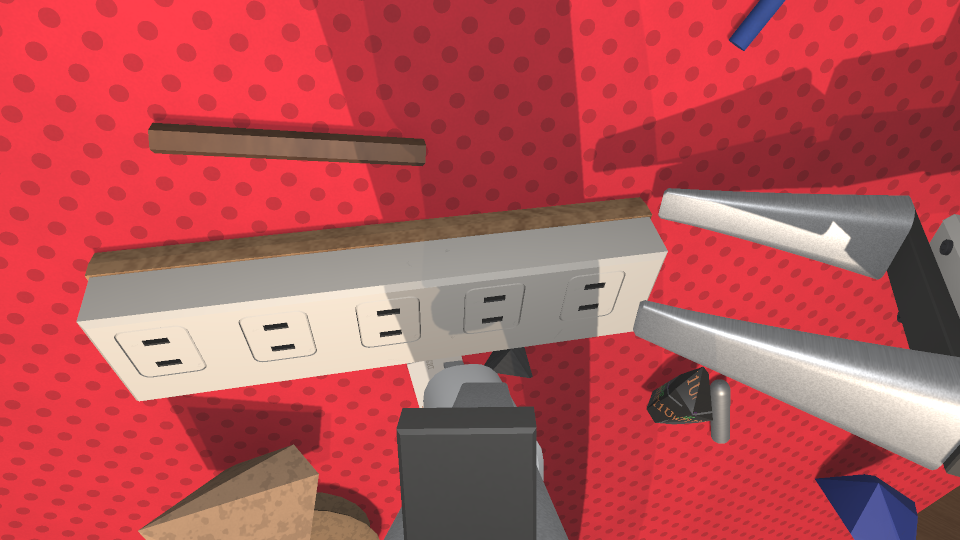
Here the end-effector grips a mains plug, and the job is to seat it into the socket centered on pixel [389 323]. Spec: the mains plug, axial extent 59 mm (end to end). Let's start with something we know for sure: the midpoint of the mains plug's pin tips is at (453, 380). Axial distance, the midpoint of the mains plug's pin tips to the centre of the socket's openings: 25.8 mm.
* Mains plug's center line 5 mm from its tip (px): (456, 386)
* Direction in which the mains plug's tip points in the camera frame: [-0.22, -0.26, 0.94]
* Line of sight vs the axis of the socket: 54 deg
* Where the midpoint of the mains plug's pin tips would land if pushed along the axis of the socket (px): (441, 319)

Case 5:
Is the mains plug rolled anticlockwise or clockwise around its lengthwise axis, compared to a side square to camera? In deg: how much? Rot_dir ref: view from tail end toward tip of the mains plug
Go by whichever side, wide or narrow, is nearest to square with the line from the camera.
18 deg clockwise

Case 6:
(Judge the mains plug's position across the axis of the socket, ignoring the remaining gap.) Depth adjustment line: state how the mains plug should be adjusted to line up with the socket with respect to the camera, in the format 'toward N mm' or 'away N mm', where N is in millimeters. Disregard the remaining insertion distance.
toward 3.0 mm

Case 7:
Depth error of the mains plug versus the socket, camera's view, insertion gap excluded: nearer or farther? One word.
farther

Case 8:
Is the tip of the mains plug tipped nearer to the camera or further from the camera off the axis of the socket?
Further

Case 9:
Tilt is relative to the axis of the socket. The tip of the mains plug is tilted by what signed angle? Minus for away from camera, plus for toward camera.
-33°
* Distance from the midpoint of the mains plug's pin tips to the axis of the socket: 0.0188 m
